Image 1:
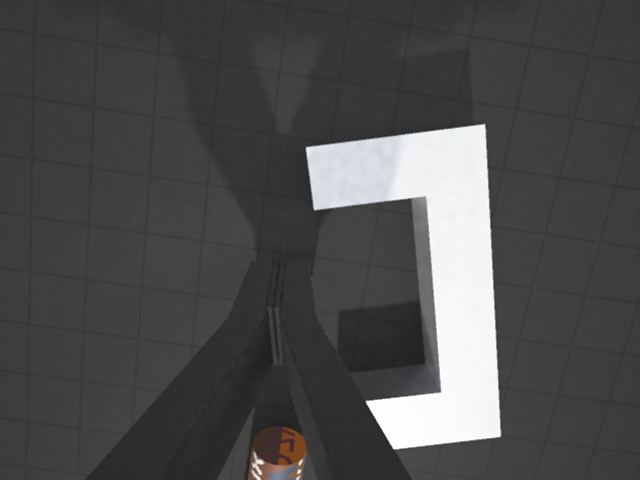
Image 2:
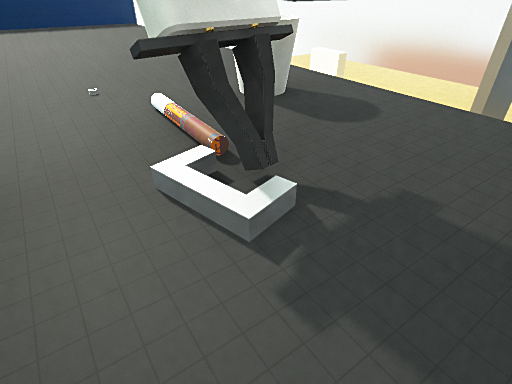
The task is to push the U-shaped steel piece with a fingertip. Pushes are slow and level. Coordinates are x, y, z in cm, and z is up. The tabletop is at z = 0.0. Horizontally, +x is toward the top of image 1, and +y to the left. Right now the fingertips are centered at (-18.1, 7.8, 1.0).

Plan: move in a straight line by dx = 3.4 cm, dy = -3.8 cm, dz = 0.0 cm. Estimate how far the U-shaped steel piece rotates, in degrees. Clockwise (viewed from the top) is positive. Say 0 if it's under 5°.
29

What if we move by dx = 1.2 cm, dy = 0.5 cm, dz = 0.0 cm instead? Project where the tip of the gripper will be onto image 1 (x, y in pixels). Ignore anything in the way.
(260, 247)

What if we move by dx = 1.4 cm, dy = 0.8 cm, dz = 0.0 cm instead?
(252, 238)

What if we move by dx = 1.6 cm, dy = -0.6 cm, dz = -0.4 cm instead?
(304, 229)
